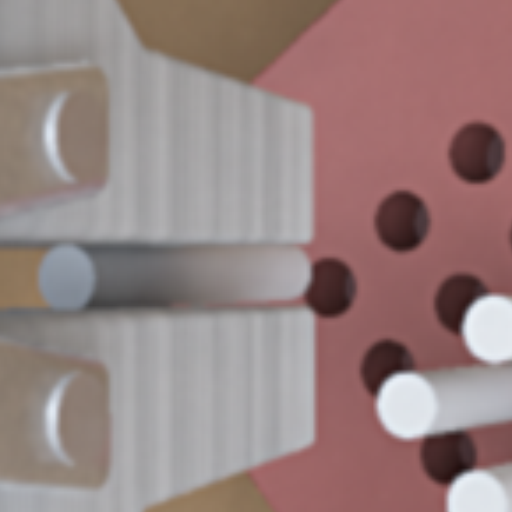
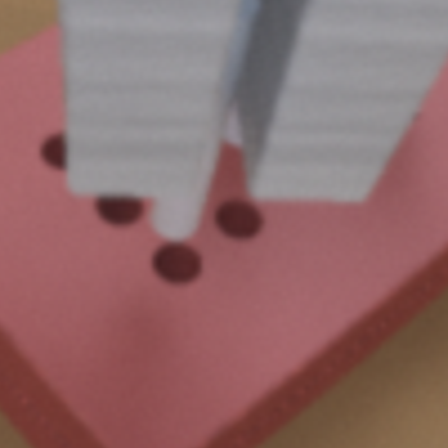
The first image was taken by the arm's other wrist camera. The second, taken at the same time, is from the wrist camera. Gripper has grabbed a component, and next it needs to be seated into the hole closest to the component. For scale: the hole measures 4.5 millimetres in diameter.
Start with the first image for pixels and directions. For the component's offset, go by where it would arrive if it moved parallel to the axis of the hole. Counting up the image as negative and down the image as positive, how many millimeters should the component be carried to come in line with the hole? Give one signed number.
+1.2 mm
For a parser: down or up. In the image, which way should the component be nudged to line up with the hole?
down
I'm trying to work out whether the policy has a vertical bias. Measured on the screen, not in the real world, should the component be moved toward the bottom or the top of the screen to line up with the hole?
Bottom
